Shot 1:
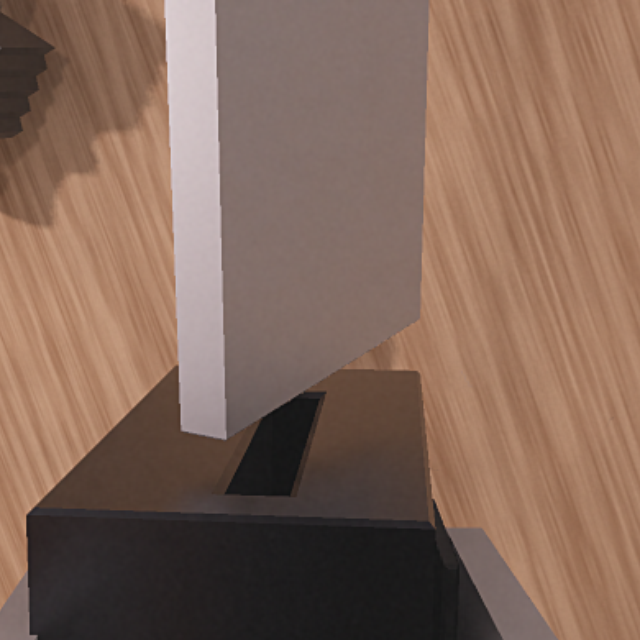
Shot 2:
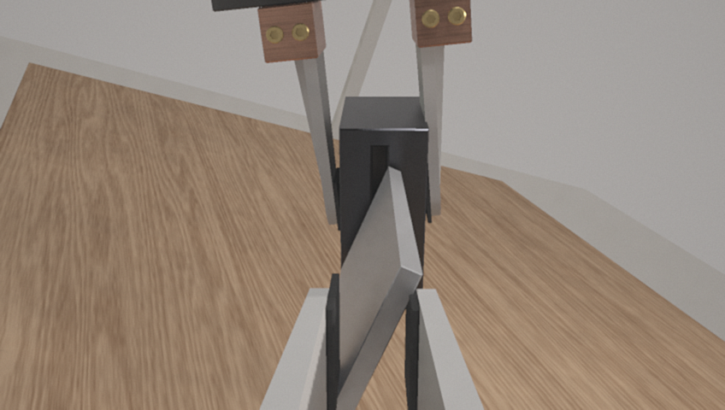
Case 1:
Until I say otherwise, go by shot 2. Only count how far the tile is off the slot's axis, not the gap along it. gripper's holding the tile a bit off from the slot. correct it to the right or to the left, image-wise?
to the right
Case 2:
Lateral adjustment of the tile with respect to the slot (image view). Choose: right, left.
Right
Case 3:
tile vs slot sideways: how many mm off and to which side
2.9 mm, left
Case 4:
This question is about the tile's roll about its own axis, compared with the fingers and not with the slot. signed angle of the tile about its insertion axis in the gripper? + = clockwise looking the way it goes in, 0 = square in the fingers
+24°
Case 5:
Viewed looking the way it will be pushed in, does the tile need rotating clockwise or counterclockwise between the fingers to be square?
counterclockwise
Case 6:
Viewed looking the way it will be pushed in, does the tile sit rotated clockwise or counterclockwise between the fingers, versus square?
clockwise
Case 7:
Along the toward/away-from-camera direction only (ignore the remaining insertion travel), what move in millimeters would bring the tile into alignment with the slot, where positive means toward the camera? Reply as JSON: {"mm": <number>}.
{"mm": 4.3}
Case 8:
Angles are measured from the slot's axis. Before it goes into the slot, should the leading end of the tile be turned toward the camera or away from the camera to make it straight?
toward
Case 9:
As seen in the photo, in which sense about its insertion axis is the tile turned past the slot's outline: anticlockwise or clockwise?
clockwise
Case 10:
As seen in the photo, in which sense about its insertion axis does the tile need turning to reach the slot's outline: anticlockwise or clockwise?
anticlockwise
